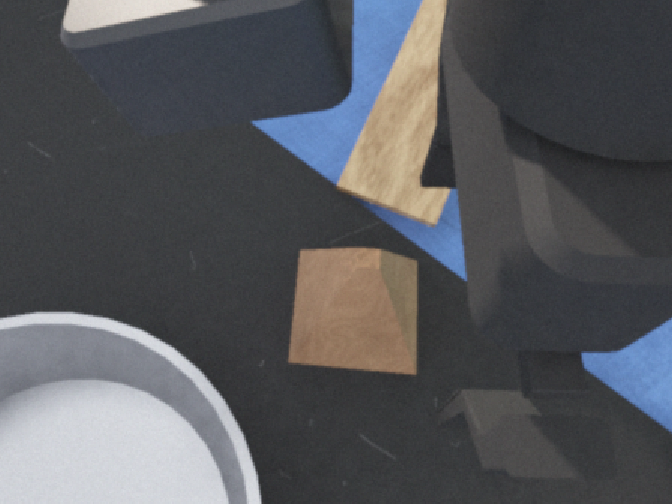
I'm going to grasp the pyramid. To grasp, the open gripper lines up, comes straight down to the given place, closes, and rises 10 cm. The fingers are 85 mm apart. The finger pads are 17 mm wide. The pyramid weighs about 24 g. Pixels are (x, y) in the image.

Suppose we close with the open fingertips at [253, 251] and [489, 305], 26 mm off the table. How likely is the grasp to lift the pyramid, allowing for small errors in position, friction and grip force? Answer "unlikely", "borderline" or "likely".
borderline
